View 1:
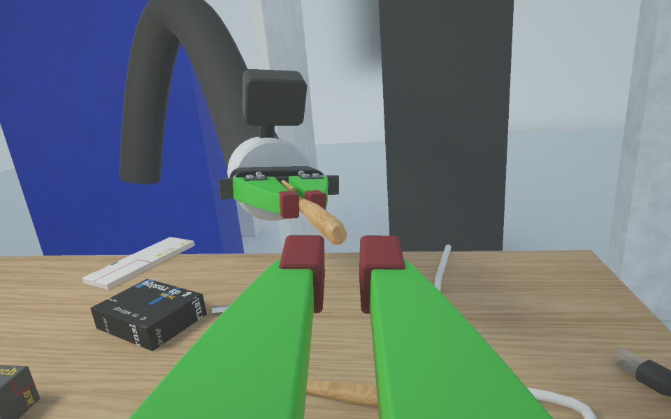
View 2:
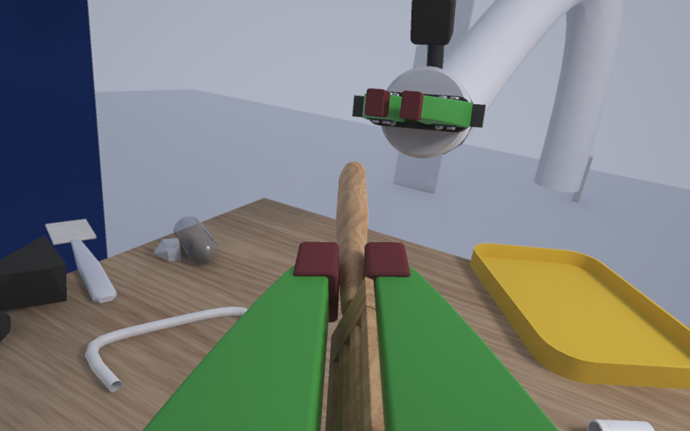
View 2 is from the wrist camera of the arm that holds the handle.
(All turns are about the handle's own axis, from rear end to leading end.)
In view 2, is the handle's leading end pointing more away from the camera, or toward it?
Away

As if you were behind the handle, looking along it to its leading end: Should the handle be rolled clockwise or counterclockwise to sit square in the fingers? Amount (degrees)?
25° counterclockwise
